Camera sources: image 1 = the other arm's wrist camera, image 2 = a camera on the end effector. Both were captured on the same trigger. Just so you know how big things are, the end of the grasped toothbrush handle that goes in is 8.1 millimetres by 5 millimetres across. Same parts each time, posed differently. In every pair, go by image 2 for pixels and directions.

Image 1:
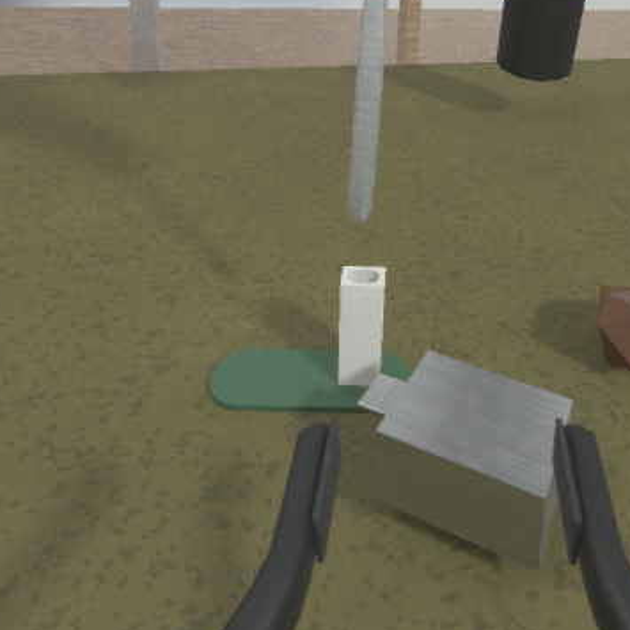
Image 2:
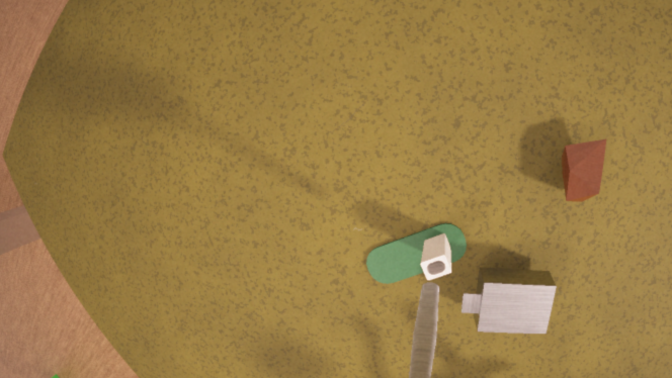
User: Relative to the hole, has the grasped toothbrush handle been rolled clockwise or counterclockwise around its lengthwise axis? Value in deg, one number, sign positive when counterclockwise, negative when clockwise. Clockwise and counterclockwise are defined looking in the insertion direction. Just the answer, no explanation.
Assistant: -25

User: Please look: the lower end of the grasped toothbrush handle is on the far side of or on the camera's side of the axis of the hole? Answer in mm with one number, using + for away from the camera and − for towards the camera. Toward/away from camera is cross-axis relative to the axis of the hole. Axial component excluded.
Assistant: 1.0

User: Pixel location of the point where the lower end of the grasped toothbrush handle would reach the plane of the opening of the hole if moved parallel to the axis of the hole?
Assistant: (432, 269)

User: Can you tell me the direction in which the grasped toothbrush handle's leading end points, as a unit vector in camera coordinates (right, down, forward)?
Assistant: [0.08, -0.14, 0.99]

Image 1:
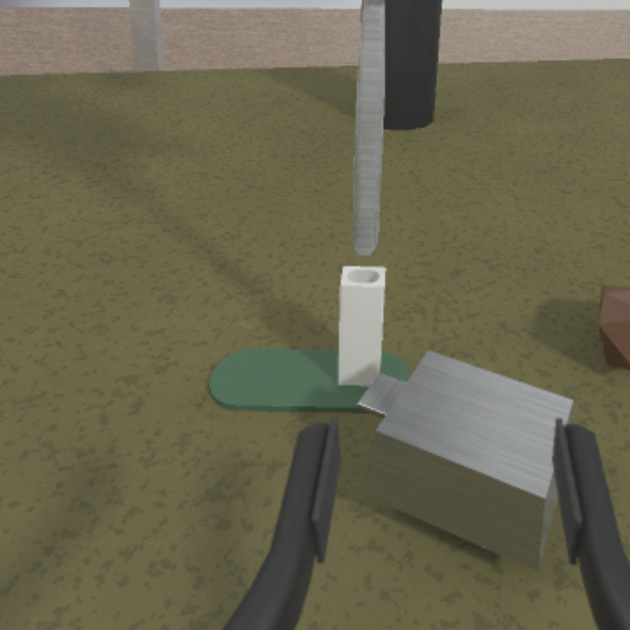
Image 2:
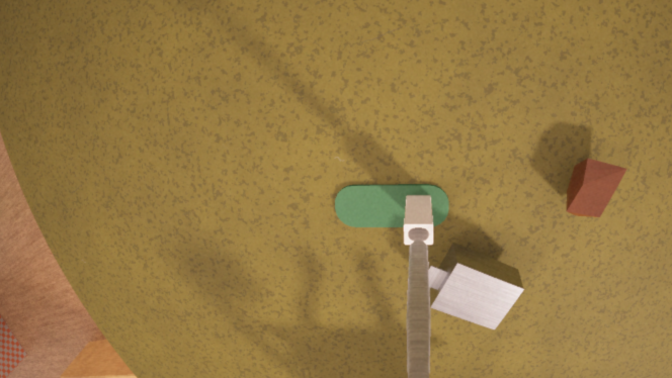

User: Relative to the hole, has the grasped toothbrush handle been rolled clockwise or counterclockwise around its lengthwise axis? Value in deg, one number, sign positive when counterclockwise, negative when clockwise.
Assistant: 0

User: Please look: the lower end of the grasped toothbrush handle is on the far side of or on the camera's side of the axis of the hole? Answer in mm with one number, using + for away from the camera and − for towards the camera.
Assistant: 0.0

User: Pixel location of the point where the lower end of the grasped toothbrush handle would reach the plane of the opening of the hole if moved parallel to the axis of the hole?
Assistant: (418, 234)

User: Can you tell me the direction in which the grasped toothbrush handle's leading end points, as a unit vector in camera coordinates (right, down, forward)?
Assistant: [0.01, -0.39, 0.92]

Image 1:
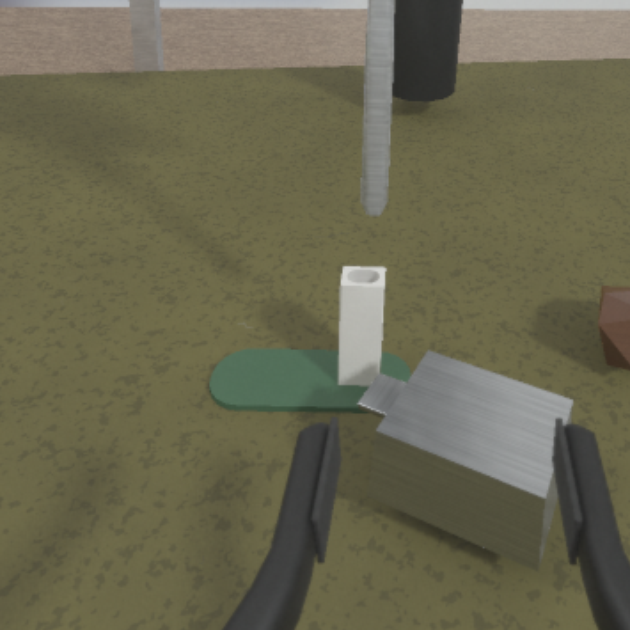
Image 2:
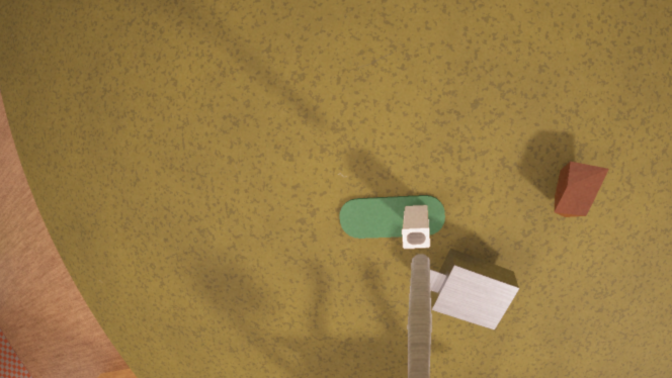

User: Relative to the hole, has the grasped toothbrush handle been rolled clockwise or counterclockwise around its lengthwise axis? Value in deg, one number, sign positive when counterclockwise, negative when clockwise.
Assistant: 0

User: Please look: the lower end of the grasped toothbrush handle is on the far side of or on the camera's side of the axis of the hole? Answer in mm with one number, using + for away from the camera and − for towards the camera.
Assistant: -0.2

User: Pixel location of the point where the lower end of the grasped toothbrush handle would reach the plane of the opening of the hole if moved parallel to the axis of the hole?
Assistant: (420, 238)

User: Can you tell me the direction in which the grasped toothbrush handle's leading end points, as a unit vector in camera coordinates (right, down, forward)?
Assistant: [0.02, -0.31, 0.95]
